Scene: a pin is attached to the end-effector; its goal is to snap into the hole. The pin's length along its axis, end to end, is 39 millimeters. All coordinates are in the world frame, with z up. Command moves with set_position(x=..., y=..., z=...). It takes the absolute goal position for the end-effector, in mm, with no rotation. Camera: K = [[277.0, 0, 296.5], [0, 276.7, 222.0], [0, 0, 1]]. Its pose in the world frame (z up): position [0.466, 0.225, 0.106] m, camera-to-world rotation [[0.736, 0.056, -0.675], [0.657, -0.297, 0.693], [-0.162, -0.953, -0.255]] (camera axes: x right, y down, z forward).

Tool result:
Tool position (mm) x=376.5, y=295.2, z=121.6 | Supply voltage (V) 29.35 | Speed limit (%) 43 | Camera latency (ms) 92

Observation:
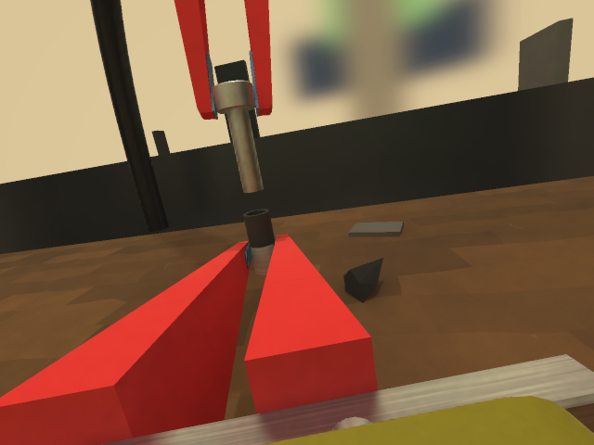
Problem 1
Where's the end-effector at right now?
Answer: x=376.5, y=295.2, z=121.6
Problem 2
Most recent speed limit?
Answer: 43%
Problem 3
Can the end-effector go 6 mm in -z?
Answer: set_position(x=376.5, y=295.2, z=115.6)
